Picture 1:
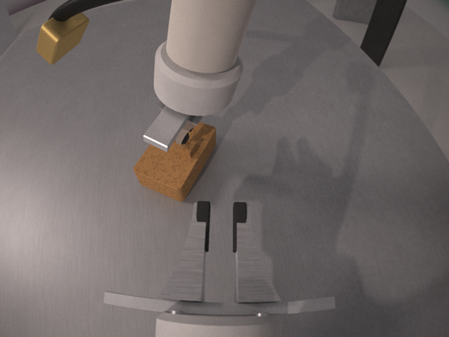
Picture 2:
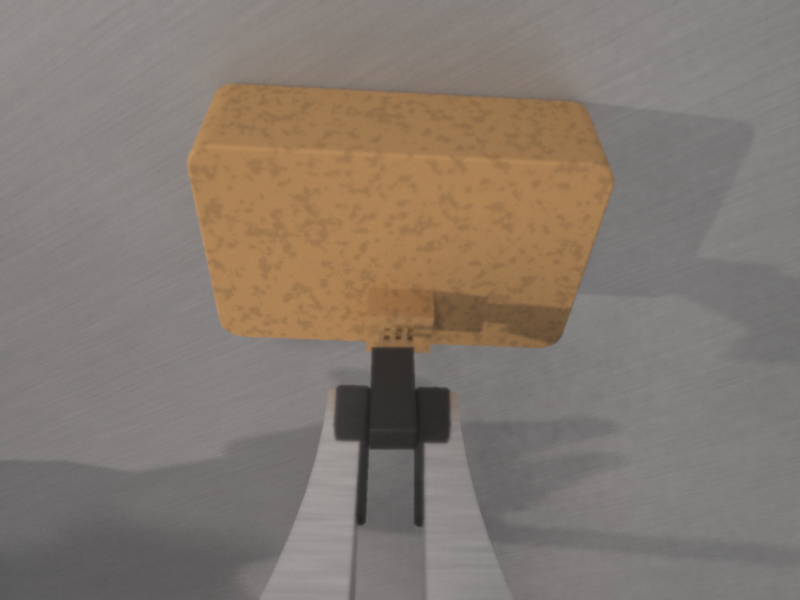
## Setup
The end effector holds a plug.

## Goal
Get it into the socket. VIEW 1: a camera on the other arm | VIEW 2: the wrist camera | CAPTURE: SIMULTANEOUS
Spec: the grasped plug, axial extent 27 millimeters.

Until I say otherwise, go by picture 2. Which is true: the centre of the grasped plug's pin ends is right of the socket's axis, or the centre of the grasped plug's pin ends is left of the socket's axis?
left
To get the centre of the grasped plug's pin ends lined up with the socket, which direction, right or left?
right
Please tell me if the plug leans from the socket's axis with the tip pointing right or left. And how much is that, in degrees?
left, 1°
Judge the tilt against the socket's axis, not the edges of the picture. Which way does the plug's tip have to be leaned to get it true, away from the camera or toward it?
Toward
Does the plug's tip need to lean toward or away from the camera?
It needs to lean toward the camera.
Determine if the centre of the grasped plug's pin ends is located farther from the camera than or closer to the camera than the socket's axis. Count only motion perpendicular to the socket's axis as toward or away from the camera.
closer
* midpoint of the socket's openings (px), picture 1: (188, 145)
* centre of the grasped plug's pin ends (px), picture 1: (185, 144)
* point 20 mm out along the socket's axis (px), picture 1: (186, 131)
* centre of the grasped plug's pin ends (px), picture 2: (392, 335)
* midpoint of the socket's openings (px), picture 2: (399, 334)
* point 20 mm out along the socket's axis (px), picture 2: (398, 409)
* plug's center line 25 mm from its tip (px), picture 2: (392, 429)
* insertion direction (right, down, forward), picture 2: [0.01, -0.71, 0.71]
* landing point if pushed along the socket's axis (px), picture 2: (392, 328)
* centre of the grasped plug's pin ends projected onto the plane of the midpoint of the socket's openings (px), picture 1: (185, 146)
